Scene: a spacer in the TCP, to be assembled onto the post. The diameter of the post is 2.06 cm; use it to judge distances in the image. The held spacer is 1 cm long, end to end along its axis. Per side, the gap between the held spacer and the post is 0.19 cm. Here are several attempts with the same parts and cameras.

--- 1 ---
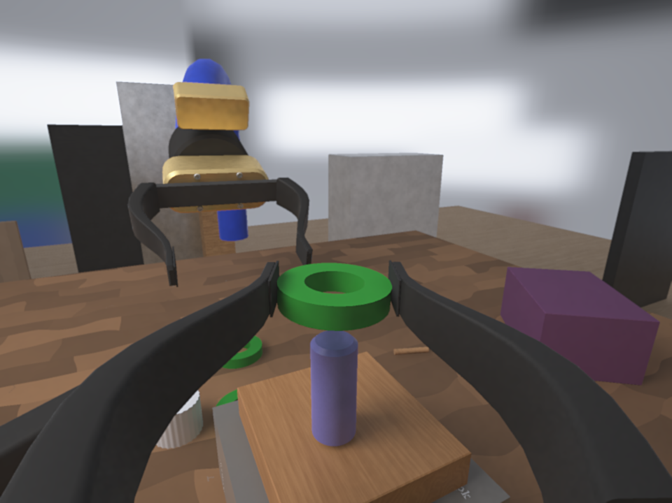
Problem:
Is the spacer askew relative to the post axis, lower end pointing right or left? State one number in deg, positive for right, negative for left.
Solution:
-2

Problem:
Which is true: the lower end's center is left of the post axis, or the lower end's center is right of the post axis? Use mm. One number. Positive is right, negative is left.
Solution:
-0.3

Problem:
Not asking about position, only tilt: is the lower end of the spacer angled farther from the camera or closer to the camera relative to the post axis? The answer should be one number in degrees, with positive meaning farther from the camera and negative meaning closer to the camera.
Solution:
0
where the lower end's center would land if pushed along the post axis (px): [333, 342]
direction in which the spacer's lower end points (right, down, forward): [-0.04, 0.96, 0.29]

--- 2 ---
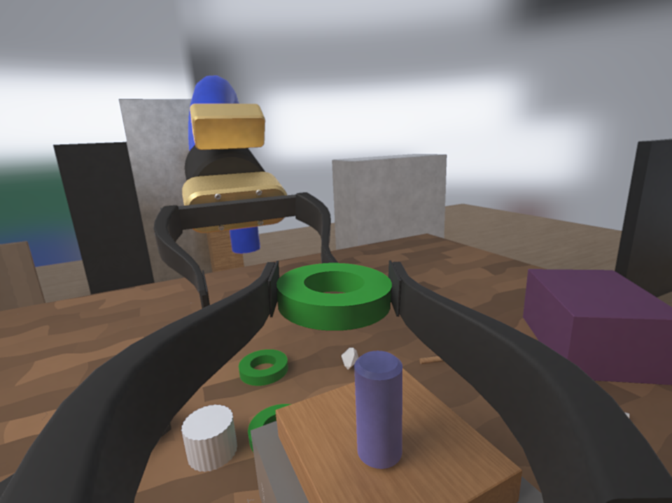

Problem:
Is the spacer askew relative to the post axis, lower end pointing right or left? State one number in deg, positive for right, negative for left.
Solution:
-3

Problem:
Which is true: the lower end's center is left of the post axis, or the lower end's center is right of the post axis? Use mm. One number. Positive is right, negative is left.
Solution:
-17.6

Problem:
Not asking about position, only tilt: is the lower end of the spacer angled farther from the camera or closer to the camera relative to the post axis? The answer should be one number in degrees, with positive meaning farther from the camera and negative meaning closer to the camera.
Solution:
0
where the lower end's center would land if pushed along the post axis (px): [337, 361]
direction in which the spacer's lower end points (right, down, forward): [0.00, 0.96, 0.29]

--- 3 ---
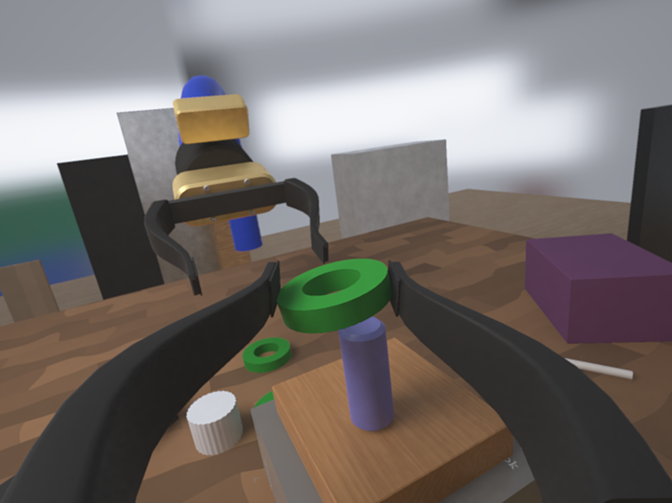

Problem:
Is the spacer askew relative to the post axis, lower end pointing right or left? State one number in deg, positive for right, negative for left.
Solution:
8

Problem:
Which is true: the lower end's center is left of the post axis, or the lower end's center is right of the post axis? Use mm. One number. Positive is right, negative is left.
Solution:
-8.7

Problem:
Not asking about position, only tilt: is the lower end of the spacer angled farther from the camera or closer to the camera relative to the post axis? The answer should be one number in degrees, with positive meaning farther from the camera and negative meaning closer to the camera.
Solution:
0
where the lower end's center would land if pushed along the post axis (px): [341, 333]
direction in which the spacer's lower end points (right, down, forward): [0.26, 0.92, 0.29]

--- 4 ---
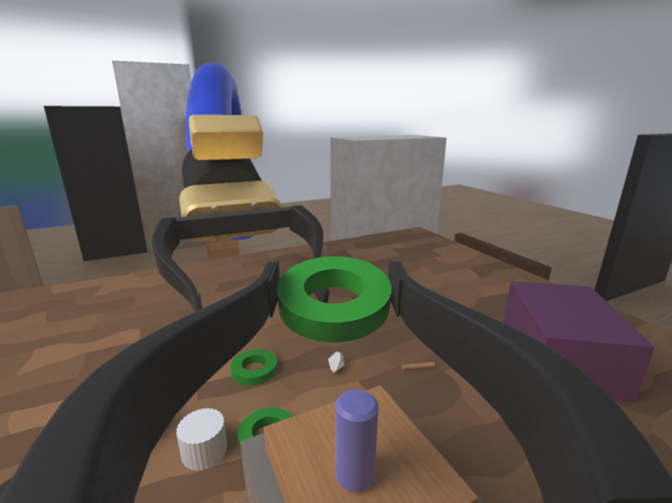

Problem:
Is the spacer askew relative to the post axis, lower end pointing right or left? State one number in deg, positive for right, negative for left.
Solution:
0

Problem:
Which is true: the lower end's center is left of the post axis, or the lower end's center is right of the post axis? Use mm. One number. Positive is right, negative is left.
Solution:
-10.8

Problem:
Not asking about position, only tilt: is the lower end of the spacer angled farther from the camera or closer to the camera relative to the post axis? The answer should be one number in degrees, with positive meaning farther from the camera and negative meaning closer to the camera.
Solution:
9
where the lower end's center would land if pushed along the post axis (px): [334, 406]
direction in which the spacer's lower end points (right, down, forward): [0.00, 0.87, 0.49]

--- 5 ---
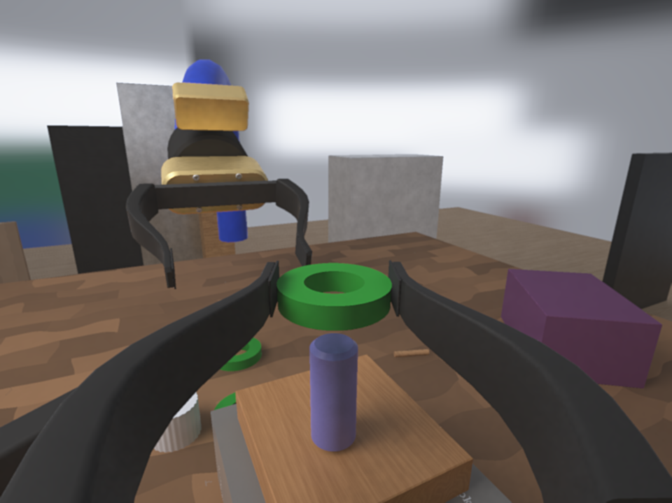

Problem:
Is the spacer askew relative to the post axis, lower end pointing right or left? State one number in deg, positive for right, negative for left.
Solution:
0

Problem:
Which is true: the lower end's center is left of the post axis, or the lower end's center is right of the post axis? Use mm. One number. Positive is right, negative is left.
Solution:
0.0

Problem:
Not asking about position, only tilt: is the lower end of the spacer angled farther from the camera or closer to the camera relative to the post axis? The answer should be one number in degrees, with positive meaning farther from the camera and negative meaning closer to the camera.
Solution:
0
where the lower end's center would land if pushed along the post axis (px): [333, 342]
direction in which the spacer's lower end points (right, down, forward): [-0.01, 0.96, 0.29]

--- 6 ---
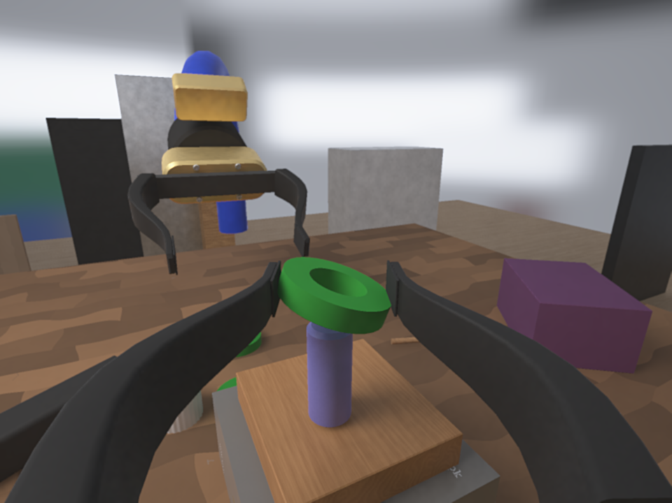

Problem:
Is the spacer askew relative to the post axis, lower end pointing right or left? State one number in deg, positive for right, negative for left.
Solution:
-18

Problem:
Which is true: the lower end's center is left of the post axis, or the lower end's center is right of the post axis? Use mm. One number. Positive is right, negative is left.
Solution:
0.4

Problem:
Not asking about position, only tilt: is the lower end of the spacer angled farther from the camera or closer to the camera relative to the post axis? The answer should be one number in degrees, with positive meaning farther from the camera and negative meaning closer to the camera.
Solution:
-1
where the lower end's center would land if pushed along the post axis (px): [330, 333]
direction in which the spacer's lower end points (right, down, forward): [-0.32, 0.91, 0.27]

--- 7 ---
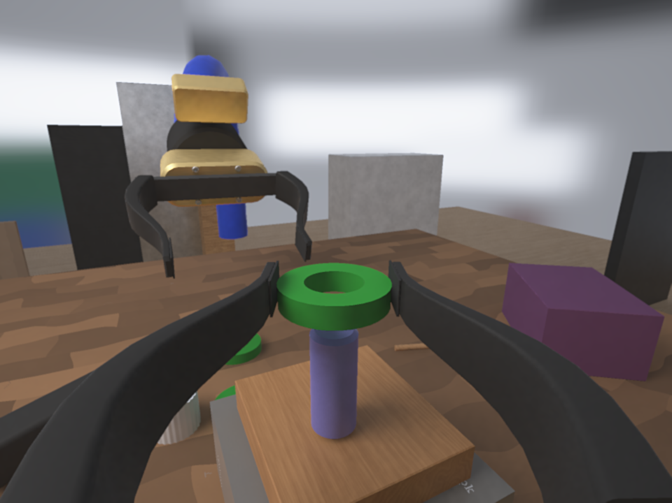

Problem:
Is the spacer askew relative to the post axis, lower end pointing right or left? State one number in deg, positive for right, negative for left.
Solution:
0

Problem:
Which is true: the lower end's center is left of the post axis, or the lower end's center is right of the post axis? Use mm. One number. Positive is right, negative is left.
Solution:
0.0

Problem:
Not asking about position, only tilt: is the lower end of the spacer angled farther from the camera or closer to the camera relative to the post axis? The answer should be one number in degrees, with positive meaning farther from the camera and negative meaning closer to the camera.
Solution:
0
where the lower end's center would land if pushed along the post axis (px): [334, 328]
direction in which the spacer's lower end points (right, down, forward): [0.00, 0.96, 0.29]

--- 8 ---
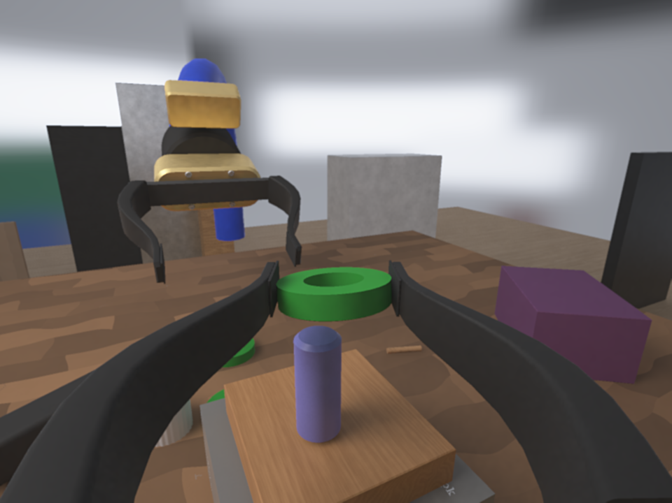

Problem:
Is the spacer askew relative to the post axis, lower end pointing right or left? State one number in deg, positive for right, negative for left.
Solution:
3

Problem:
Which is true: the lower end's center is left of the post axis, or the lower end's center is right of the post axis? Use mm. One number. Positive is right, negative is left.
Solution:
7.2

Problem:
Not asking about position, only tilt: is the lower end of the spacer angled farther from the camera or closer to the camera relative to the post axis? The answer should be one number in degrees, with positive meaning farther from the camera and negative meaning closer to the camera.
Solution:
-8
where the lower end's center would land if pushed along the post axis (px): [334, 339]
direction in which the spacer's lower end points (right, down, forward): [0.05, 0.99, 0.16]
